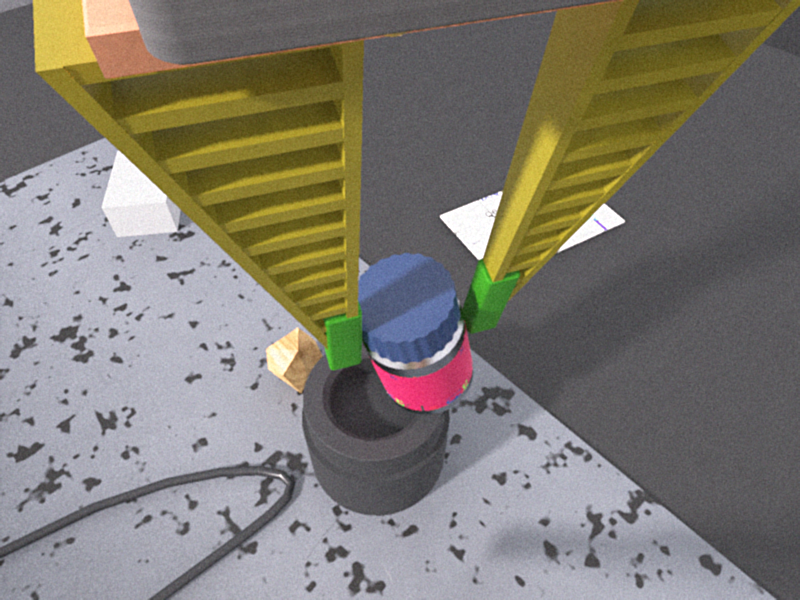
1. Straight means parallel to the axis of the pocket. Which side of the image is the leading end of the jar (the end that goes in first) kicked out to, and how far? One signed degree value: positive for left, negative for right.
-11°
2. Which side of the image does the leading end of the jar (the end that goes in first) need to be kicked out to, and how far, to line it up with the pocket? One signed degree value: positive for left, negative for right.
11°
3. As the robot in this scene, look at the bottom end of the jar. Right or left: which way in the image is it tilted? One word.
right
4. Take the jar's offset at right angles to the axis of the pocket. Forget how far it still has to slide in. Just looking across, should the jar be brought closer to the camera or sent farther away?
closer
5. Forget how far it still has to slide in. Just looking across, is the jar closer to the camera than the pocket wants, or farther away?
farther away
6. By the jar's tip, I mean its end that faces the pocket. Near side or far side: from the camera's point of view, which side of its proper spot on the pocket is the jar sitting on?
Far side
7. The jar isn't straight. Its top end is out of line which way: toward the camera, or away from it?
toward
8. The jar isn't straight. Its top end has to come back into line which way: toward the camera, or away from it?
away
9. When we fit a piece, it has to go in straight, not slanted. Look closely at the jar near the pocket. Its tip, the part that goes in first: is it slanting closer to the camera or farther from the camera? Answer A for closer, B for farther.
B
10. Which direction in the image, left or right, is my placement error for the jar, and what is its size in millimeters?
Right, 18.5 mm
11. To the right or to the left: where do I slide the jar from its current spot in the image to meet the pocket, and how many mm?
To the left, 18.5 mm
